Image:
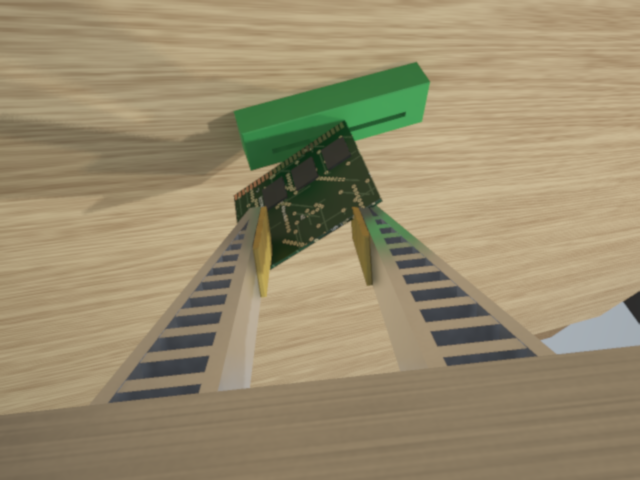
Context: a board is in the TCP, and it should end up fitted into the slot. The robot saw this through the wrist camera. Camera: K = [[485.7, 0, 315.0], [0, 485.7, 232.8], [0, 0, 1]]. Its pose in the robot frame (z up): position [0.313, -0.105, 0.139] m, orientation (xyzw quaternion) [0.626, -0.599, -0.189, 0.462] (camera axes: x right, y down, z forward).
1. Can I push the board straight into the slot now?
Not yet. Swing the board's rear end 3 degrees right and 16 degrees away from the camera, pivoting on its leading end. Roll it 27 degrees clockwise, as seen from its rear end. Move the board 0.0234 m right and 0.0010 m towards the camera. Then push it straight in.
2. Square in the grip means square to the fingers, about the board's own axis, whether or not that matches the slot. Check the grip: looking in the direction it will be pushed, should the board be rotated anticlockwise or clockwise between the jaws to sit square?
It should be rotated clockwise between the jaws.
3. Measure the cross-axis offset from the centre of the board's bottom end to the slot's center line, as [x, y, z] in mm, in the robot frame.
[12.2, -20.1, 0.0]
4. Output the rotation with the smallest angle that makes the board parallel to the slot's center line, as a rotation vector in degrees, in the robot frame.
[10, -13, 0]
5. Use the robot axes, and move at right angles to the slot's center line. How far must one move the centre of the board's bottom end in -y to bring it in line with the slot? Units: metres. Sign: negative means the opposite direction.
0.0201
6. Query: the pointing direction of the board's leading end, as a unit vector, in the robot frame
[-0.22, -0.18, -0.96]
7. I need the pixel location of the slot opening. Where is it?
(340, 132)
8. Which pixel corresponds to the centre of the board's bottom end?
(288, 159)
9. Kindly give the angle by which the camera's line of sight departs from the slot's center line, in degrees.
50 degrees
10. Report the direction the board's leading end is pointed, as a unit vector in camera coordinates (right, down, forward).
[-0.19, -0.67, 0.72]
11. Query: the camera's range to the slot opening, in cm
19.7 cm
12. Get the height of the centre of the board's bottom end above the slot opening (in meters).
0.0008 m
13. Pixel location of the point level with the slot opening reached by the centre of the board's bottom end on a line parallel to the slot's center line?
(287, 158)
